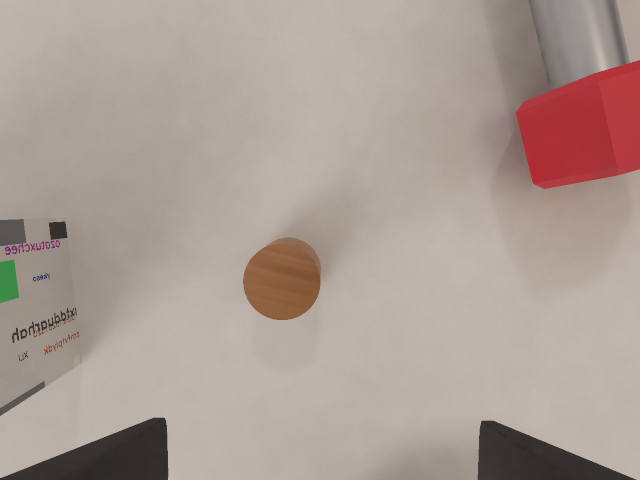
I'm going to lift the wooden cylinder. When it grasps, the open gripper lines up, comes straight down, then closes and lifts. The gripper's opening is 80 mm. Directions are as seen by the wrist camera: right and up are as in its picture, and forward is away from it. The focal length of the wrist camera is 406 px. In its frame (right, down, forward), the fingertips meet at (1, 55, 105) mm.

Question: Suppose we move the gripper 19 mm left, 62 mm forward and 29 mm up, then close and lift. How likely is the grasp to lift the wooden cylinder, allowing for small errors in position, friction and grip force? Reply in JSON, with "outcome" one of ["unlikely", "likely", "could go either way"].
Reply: {"outcome": "likely"}
